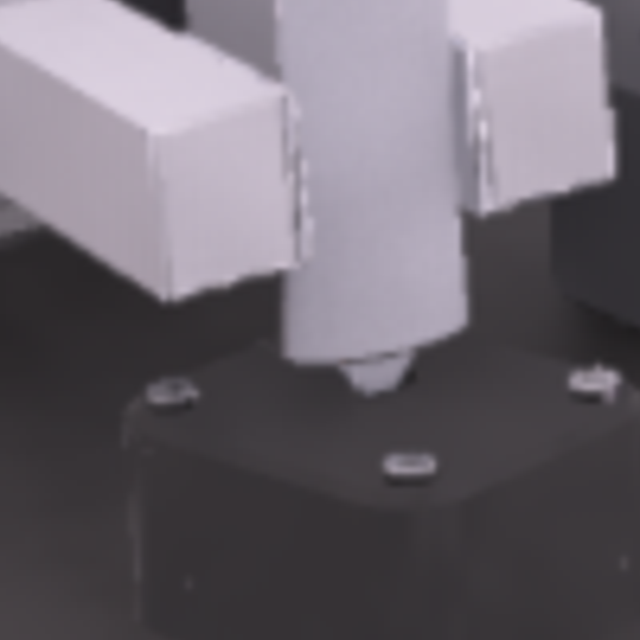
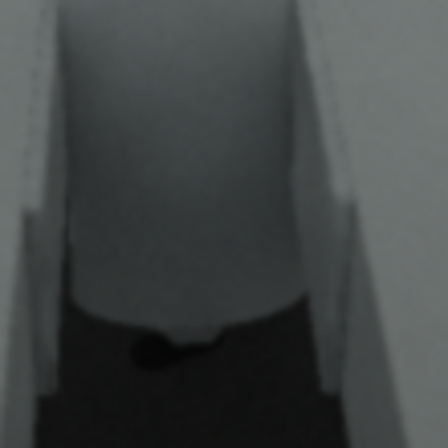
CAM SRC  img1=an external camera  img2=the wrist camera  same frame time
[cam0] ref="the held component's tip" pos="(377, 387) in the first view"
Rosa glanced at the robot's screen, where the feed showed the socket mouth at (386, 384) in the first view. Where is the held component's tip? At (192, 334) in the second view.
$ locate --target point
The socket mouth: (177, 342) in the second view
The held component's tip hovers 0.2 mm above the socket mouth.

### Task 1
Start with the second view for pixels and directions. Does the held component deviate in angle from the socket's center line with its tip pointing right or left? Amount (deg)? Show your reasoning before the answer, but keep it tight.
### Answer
Tip at (192, 334)
30 mm back along its center line: (172, 31)
If it were straight, that would be at (174, 42)
The difference has a component of 0.4 px left
At about 13.5 px/mm, that's 0.4 / 13.5 = 0.0 mm
Its top leans asin(0.0 / 30) = 0° that way
=> 0°

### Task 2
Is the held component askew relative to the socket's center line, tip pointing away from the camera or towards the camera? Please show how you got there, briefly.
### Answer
If it were straight, the held component would be seen about 39° from end-on
It's seen about 42° from end-on
Its top leans 42 - 39 = 3° away from the camera, so its tip points towards the camera
=> towards

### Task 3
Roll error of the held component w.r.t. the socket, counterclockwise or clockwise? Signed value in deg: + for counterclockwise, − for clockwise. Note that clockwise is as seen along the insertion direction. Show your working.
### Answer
Across its tip, its midline runs from (170, 335) to (215, 333)
Matched to the socket, that would run from (171, 342) to (213, 327)
So it's rolled about 20° clockwise
=> -20

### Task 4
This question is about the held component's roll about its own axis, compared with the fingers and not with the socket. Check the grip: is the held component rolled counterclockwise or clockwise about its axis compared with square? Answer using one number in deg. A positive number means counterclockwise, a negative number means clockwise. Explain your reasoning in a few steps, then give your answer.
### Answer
Across its tip, its midline runs from (170, 335) to (215, 333)
Square in the fingers, that would run from (170, 335) to (215, 333)
So it's rolled about 0°
=> 0

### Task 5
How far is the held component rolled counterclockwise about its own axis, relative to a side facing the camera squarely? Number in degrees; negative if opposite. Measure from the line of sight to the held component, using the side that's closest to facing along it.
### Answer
-1
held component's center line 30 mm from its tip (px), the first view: (367, 91)
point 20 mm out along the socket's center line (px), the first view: (375, 186)
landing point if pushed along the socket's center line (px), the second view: (192, 336)
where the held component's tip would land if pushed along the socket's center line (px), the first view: (377, 389)

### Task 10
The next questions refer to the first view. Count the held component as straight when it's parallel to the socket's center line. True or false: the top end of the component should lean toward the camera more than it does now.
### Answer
False

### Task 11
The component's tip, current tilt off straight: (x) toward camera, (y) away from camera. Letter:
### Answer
y

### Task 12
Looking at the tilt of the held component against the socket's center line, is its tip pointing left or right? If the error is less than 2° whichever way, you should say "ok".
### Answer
ok

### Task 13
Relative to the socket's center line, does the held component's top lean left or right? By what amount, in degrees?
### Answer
right, 1°
